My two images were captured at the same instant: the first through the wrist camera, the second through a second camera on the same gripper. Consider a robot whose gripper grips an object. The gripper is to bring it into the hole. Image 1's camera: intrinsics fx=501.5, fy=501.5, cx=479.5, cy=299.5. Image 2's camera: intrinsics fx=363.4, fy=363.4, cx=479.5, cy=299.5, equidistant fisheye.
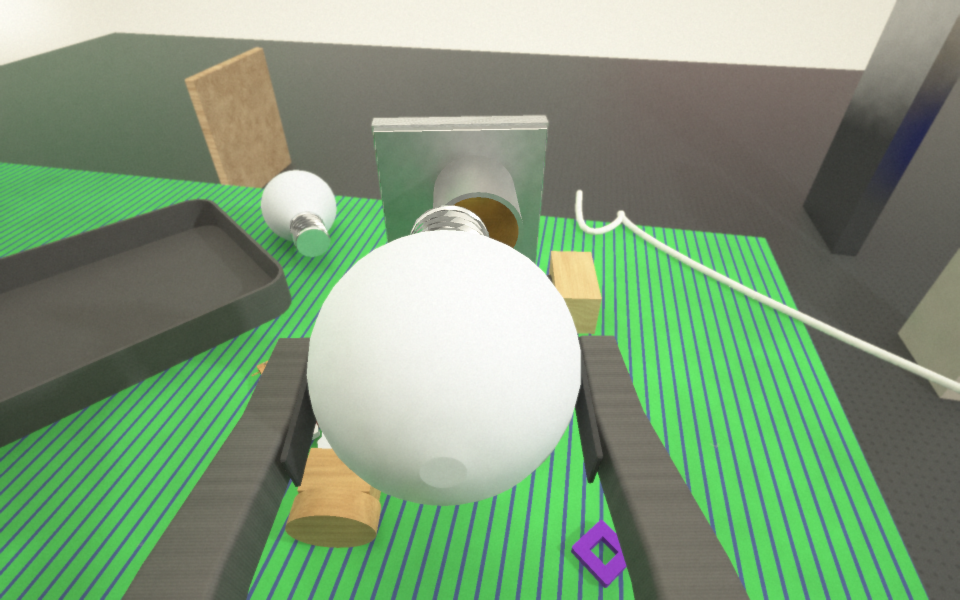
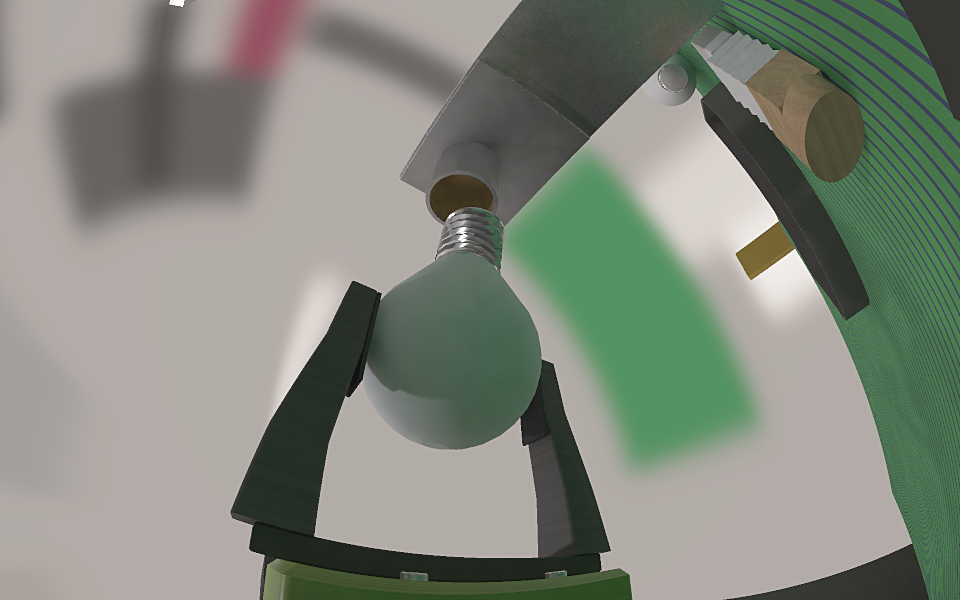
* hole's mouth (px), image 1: (477, 233)
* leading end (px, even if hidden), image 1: (449, 241)
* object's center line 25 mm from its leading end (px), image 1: (448, 281)
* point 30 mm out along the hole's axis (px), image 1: (482, 288)
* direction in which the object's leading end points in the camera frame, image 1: [-0.04, -0.55, 0.84]
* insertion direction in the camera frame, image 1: [-0.05, -0.63, 0.77]
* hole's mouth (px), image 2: (461, 202)
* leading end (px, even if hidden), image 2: (474, 228)
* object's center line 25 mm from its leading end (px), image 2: (465, 275)
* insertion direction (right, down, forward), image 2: [0.07, -0.76, 0.65]
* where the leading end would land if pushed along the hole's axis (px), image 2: (476, 216)
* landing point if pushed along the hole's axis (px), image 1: (449, 227)

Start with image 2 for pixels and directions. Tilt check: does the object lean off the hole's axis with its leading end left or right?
right

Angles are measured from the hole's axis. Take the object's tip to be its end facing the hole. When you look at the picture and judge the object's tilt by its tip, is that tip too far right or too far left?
The tip is too far right.

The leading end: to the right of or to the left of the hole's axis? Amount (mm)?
right, 7.3 mm

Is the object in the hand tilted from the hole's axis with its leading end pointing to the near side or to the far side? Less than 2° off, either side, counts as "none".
near side

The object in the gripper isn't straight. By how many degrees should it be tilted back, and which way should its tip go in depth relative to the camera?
6°, tip away from the camera

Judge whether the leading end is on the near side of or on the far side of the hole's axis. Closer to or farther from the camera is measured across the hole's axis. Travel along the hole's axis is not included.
far side
